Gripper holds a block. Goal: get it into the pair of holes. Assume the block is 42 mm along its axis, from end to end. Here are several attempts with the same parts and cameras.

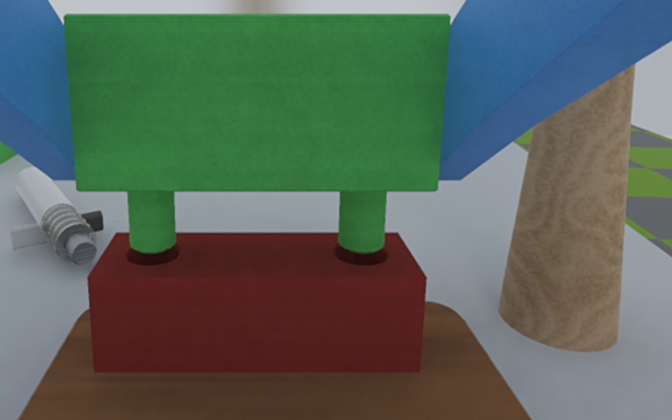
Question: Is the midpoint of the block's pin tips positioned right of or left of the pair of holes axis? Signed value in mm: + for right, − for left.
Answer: 0.0
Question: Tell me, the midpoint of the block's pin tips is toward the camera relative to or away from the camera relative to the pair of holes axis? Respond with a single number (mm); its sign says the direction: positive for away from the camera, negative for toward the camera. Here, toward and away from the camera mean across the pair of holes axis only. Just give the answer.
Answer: 0.0
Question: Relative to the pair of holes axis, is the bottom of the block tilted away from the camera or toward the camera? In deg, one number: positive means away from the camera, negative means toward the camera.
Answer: 0
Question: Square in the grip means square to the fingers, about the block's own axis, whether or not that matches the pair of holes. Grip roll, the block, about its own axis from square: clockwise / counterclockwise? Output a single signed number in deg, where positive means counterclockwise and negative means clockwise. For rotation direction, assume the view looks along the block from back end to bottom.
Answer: 0
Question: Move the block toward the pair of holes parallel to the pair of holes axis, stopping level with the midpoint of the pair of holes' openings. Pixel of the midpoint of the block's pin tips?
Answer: [257, 252]

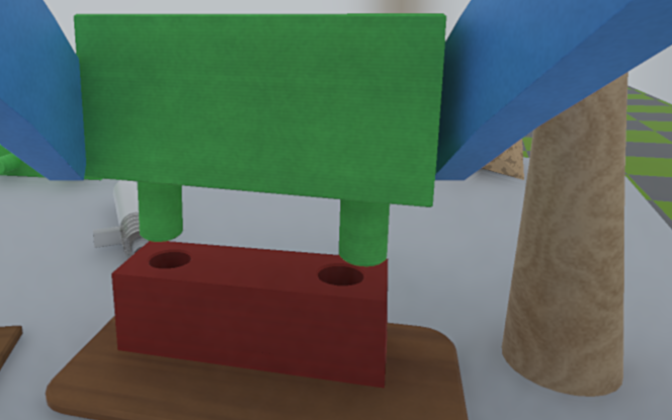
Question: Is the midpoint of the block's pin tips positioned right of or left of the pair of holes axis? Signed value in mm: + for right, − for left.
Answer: 1.2
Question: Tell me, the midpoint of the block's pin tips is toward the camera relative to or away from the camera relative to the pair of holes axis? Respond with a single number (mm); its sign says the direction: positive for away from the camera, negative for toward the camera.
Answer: -15.3
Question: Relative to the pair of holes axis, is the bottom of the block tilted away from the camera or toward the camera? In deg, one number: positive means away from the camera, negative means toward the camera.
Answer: 2
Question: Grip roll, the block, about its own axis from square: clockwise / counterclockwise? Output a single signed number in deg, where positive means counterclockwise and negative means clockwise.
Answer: -15
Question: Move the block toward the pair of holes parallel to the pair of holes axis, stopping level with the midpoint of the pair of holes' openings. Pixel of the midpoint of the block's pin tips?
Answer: [258, 300]

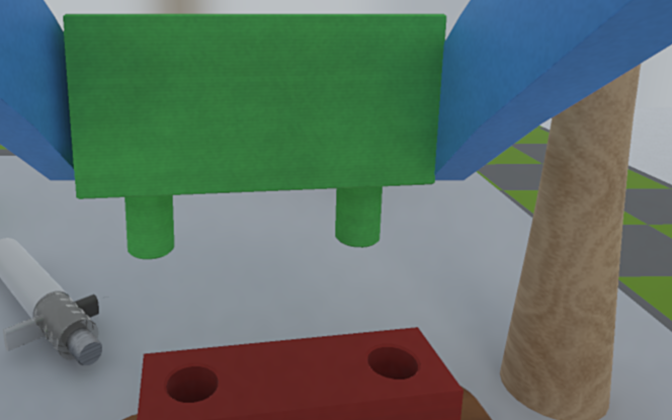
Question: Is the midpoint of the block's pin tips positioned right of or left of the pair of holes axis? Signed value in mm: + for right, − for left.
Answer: -7.3
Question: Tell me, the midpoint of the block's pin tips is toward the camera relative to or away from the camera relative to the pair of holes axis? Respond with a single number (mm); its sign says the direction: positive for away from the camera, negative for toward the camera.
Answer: 4.1
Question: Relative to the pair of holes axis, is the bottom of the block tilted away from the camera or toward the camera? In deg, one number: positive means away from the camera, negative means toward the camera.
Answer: -2
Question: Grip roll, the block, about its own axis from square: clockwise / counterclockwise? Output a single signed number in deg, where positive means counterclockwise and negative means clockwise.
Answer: 7
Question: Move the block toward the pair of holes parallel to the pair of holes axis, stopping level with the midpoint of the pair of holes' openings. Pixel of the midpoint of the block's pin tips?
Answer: [257, 356]

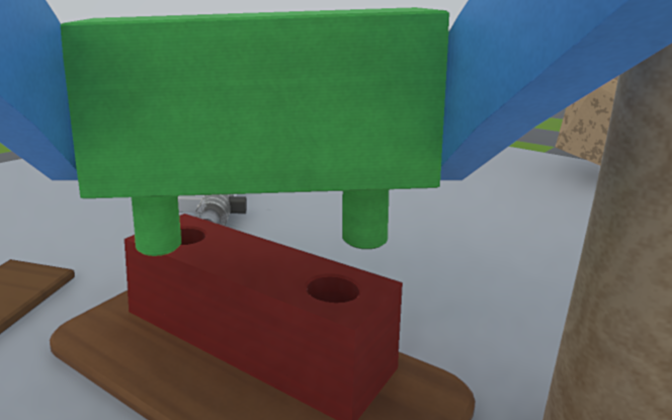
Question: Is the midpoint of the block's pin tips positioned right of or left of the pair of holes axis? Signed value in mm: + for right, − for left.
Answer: 2.2
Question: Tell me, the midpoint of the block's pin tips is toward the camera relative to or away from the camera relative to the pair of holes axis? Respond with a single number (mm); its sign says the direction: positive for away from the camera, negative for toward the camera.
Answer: -8.2
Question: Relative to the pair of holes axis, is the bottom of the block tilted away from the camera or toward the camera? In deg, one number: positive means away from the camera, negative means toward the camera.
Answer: 2
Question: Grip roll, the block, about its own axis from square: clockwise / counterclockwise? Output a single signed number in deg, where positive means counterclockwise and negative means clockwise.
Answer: 0
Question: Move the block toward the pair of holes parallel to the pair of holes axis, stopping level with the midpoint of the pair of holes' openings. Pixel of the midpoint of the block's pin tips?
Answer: [261, 278]

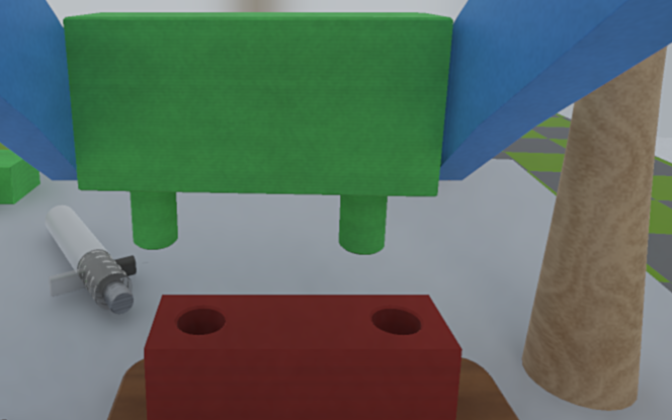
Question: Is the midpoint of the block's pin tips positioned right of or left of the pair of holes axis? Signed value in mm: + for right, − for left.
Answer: -8.1
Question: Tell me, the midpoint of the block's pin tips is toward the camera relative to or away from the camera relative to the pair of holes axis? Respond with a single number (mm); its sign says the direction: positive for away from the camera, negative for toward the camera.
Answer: -2.2
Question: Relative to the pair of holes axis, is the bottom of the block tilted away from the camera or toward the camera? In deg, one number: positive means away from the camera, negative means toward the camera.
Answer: 3
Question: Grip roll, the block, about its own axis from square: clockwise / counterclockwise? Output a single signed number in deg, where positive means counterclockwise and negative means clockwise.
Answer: -3
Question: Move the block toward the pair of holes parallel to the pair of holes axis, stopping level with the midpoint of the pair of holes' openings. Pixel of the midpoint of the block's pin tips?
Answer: [257, 324]

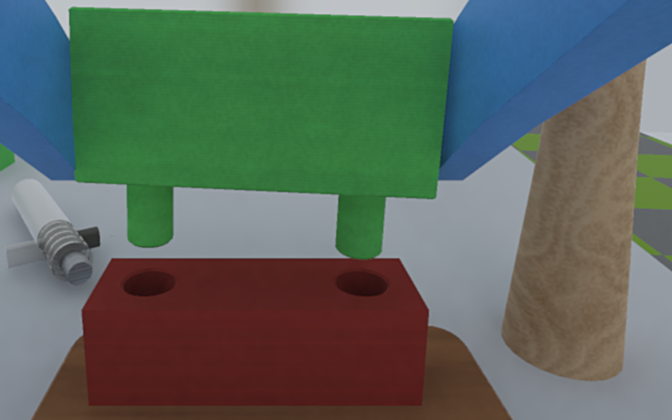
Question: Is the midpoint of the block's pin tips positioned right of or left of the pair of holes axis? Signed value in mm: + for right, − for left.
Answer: -0.4
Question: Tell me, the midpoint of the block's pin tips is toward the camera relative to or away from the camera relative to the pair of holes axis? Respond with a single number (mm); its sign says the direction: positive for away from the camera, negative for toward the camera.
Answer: 2.8
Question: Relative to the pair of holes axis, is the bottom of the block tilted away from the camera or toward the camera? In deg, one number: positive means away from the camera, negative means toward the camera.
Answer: -1
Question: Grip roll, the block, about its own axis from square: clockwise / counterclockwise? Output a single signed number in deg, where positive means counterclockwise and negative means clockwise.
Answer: -3
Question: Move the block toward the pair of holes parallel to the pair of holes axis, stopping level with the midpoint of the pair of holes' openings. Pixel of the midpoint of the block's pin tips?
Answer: [253, 274]

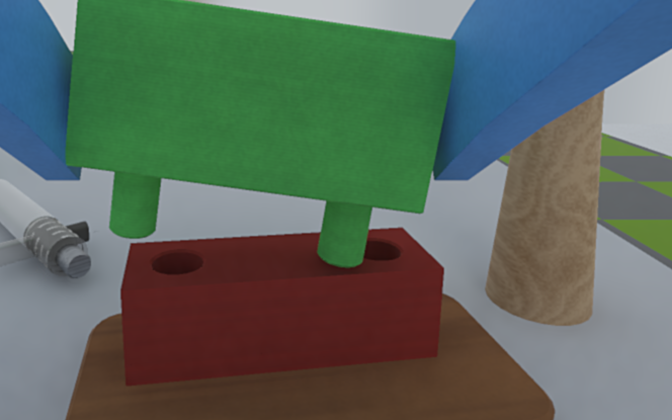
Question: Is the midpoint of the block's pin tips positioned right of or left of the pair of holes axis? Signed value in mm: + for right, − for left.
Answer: -8.2
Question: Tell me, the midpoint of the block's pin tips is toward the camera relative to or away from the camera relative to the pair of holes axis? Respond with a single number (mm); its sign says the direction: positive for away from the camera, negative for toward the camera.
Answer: -3.0
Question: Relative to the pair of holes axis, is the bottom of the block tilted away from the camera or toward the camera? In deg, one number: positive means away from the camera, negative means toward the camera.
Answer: -2
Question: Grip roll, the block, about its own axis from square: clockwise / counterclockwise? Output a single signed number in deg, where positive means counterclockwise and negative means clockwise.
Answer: 0
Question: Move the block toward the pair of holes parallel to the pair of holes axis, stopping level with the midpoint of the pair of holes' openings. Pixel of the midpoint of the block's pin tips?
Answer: [236, 261]

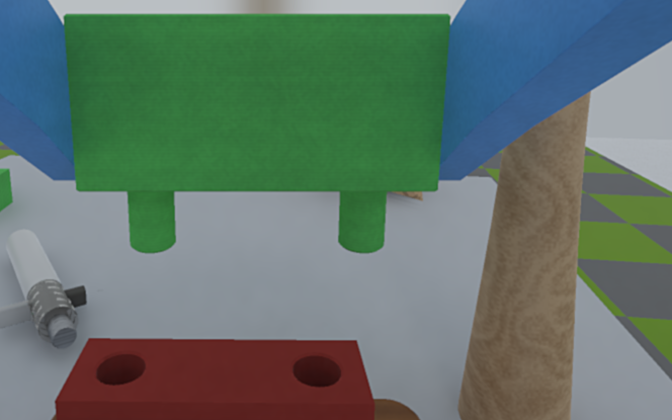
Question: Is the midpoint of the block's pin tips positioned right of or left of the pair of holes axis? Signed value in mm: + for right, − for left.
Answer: 7.6
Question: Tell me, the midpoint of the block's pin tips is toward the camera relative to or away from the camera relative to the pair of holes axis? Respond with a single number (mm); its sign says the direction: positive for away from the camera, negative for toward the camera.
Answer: -0.6
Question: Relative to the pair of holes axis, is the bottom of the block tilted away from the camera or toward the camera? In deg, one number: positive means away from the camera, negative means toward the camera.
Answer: 0
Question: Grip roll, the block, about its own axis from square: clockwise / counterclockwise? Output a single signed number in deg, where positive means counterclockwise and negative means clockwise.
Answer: 0
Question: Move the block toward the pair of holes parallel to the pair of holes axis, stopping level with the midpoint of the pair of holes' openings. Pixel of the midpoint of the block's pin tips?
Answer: [257, 368]
